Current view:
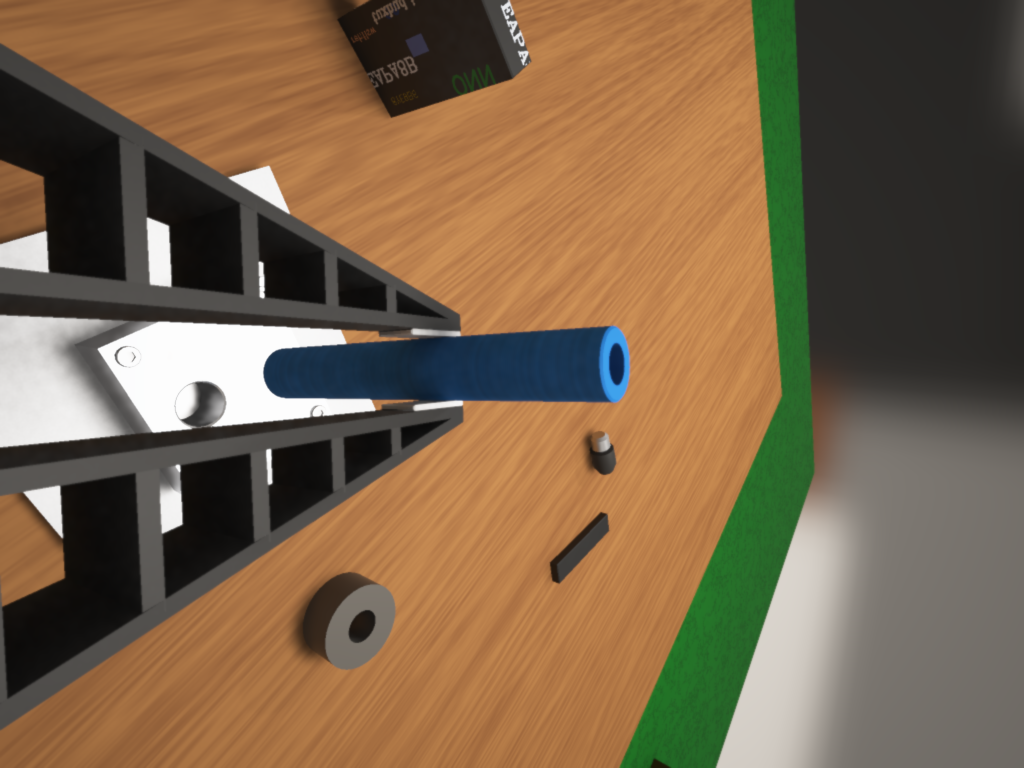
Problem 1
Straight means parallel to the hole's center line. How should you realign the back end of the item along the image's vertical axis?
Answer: Tilt it down
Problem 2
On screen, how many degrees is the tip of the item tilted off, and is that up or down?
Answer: 7°, down
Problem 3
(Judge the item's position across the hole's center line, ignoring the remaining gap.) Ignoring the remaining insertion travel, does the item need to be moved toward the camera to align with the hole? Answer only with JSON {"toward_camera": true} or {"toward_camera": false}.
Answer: {"toward_camera": true}
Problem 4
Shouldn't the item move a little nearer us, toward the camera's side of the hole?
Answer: Yes
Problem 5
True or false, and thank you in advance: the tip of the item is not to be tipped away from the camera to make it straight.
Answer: False
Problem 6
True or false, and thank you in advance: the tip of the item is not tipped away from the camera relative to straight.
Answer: True
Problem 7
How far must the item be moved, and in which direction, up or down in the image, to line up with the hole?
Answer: 15.6 mm down
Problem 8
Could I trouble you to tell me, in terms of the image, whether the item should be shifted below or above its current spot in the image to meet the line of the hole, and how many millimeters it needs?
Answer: Below, 15.6 mm
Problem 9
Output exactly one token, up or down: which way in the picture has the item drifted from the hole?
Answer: up
